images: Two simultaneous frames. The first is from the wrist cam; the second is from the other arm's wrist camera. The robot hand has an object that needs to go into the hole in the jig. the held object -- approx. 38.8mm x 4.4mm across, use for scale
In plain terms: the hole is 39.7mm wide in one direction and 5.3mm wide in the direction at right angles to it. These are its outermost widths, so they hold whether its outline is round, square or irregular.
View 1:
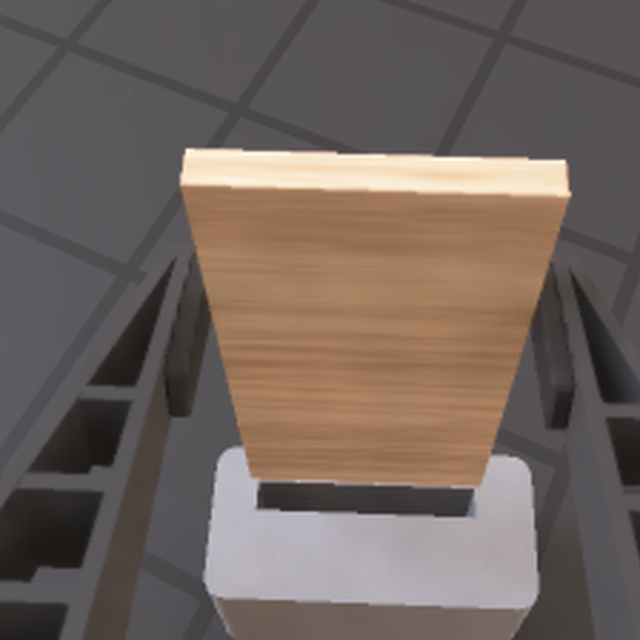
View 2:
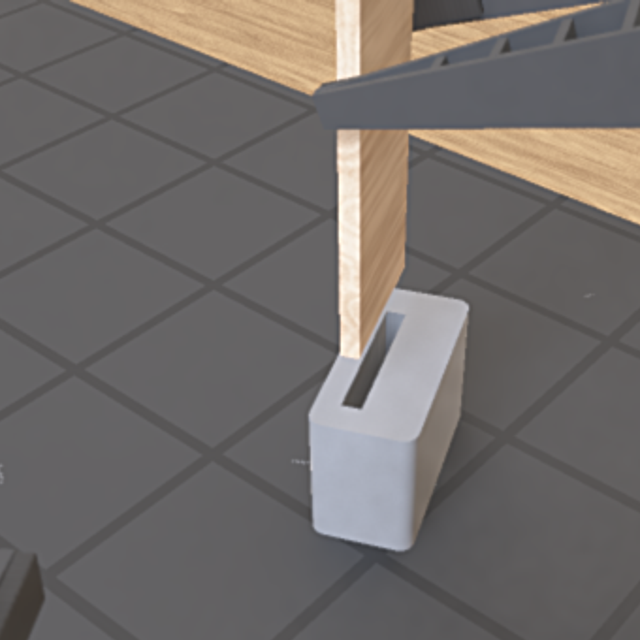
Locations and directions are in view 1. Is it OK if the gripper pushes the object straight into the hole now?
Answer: Yes. It's lined up and straight, so guide it straight in.
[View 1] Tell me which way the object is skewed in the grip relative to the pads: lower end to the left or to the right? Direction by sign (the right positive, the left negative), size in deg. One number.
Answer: 0
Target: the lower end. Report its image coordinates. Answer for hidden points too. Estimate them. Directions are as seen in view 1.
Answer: (365, 470)
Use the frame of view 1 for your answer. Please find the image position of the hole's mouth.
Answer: (365, 499)
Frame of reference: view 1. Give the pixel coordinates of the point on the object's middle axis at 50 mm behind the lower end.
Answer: (369, 342)
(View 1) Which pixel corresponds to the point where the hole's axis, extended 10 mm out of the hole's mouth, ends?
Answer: (366, 481)
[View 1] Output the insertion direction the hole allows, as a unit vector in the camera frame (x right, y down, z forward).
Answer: [0.00, 0.59, 0.81]
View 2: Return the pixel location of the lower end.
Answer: (374, 309)
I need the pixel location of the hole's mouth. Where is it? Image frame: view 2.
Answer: (374, 357)
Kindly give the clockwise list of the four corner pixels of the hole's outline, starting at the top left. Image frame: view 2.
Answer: (386, 311), (405, 314), (361, 409), (340, 405)
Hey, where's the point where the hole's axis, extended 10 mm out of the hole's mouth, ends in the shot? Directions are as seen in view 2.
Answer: (375, 325)
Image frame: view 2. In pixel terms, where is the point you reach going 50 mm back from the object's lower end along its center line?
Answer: (376, 114)
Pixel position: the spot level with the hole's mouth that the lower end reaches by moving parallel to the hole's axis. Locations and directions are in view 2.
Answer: (373, 358)
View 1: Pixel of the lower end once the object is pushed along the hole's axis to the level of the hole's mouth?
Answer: (365, 497)
